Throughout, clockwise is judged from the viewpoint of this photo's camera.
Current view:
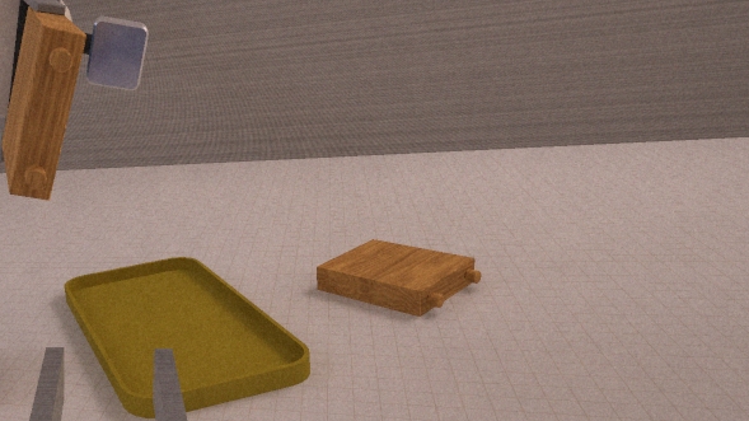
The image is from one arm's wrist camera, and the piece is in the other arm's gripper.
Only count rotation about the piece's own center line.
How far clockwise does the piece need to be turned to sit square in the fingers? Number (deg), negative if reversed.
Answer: -5
